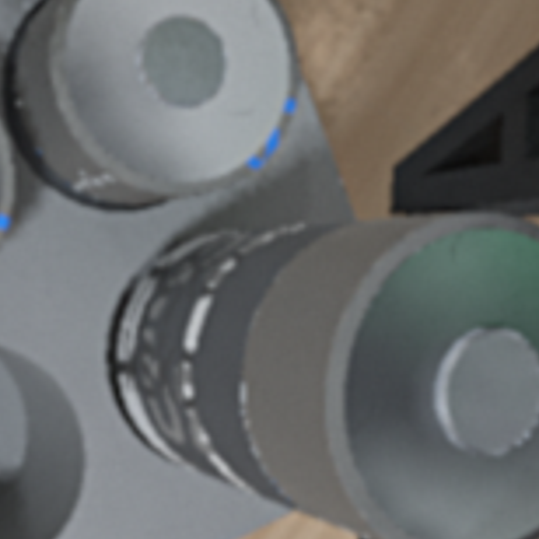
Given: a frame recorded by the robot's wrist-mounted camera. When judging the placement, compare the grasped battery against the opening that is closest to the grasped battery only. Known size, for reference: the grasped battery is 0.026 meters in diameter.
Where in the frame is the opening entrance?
[219, 352]

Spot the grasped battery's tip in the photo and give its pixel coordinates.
[232, 353]

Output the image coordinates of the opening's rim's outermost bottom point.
[200, 469]

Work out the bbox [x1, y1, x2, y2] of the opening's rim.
[105, 232, 326, 470]

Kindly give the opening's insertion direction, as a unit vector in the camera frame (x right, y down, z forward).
[-0.18, 0.06, 0.98]

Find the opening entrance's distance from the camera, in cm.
15.0 cm

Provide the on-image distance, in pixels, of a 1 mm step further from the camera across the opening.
8.1

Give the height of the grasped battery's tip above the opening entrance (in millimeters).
8.9 mm

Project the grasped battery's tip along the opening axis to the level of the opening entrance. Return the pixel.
[203, 349]

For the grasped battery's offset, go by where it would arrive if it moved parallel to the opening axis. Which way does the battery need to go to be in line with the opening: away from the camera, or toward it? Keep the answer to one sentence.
It needs to go away from the camera.

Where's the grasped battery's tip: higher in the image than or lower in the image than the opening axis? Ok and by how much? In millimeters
0.0 mm

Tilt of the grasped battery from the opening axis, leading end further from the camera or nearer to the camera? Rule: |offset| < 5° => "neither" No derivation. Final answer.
neither

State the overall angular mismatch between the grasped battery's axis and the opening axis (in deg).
0°
